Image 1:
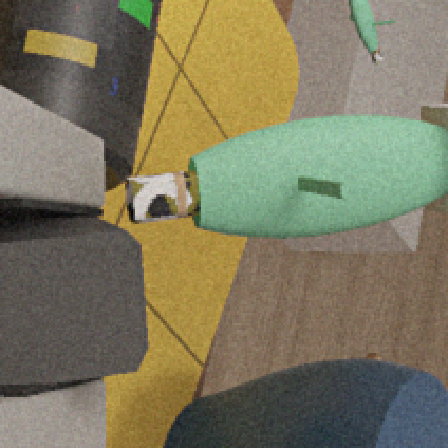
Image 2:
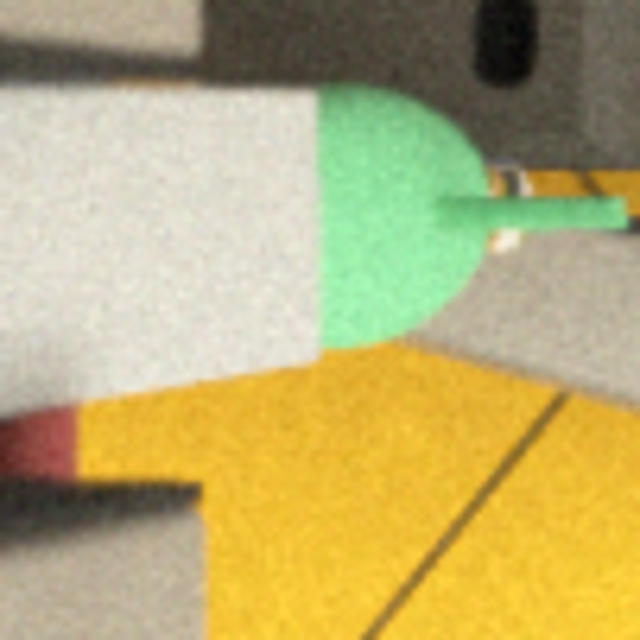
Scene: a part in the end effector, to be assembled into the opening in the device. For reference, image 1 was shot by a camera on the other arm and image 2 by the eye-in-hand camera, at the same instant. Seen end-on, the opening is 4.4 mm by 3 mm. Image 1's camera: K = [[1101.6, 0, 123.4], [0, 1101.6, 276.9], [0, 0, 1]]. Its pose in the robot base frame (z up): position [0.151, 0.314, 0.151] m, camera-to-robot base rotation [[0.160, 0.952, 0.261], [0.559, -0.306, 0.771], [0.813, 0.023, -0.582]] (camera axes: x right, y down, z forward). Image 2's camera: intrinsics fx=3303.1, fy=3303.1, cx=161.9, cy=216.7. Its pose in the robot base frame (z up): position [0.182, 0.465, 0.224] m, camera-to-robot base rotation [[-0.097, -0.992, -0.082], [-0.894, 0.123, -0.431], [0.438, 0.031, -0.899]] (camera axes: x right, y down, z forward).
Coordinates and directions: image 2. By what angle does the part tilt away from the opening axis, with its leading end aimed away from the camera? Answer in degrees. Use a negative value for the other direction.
-2.1
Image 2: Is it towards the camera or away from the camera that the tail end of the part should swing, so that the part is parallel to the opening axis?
Towards
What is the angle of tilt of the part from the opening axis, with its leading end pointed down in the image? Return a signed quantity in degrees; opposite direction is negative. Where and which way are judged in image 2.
-1.4
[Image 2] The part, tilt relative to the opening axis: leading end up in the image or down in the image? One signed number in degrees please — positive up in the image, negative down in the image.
+1.4
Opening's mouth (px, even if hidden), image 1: [133, 288]
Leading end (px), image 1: [130, 201]
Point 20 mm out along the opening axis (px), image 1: [349, 262]
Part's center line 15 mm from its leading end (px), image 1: [293, 180]
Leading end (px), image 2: [503, 205]
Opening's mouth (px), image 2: [504, 38]
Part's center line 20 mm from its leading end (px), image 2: [330, 218]
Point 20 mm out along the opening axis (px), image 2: [350, 16]
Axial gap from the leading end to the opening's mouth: 0.2 mm
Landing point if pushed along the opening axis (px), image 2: [504, 205]
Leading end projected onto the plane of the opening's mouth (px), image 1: [127, 201]
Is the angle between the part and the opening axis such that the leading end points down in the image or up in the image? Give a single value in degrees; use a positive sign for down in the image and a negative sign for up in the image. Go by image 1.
+1.6
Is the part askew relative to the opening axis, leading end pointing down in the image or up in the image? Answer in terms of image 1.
Down
